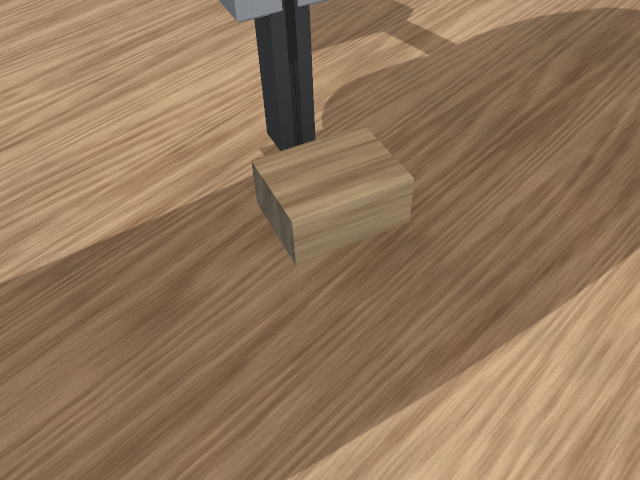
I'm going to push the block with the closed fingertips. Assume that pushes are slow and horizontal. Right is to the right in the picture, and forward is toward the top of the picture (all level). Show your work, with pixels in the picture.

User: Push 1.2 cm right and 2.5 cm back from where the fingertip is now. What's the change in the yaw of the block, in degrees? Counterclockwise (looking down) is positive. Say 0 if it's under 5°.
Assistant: Center of mass: (331, 191)
Path: (291, 140) to (323, 182)
The line of the push goes through the center of mass.
That leaves almost no lever to turn it.
Answer: 0
